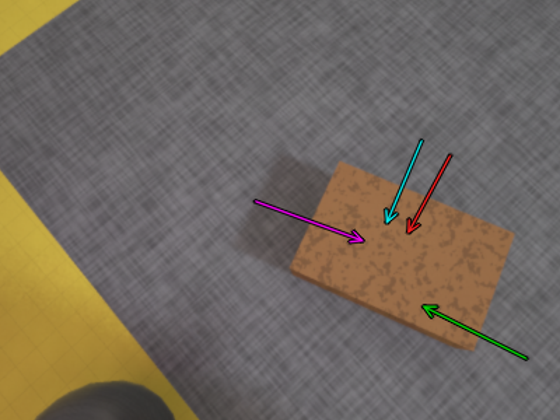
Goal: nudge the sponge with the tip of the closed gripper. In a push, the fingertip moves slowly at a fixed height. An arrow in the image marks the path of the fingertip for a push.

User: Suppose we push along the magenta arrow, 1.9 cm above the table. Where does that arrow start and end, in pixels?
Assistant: From [255, 201] to [362, 240]

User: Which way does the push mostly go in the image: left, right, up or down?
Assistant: right

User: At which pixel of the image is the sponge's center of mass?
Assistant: [397, 255]

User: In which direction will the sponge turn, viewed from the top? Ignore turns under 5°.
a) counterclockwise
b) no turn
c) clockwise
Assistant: b
